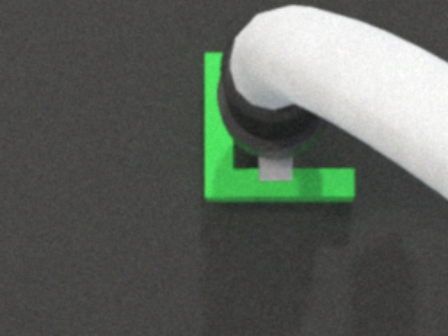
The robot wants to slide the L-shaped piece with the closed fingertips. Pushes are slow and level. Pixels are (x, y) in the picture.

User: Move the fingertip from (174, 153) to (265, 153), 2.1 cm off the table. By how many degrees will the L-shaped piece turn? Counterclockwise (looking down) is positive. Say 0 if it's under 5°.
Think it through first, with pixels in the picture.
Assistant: In the picture, it goes mostly right.
The center of mass is at (253, 154).
The push's line passes through the center of mass.
Pushing right, through the center of mass, slides it with almost no turn.
Answer: 0
